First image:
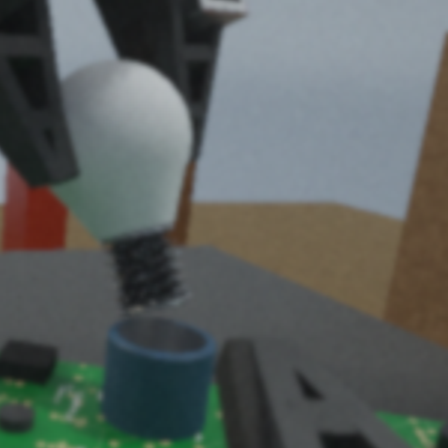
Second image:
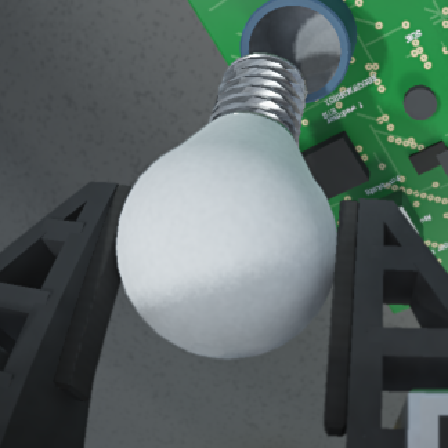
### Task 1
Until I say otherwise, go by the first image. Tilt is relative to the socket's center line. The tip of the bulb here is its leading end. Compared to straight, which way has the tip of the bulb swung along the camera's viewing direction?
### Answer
Toward the camera
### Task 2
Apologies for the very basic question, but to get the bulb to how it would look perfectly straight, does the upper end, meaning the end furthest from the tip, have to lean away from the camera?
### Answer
No
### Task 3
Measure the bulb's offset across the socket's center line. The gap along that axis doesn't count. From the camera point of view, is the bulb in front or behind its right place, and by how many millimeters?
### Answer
Behind, 6.2 mm
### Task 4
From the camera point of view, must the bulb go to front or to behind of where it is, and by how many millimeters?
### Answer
To front, 6.2 mm
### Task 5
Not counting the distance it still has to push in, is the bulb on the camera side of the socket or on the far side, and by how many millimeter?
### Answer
On the far side, 6.2 mm.
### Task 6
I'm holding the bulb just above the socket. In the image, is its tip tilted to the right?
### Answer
Yes
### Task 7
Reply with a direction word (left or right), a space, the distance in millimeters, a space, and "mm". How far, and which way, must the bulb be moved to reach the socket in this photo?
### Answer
right 1.8 mm
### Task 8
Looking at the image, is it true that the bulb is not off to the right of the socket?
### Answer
Yes
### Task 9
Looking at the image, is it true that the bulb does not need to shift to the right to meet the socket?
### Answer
No
